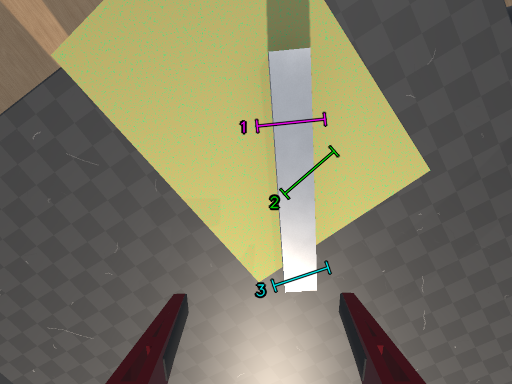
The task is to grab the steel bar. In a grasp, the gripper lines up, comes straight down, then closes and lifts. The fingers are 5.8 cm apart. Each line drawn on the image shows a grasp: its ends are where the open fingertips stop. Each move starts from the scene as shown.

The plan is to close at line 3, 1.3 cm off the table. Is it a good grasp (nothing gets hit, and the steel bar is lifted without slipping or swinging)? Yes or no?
No

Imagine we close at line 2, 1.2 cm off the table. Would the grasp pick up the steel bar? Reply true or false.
false
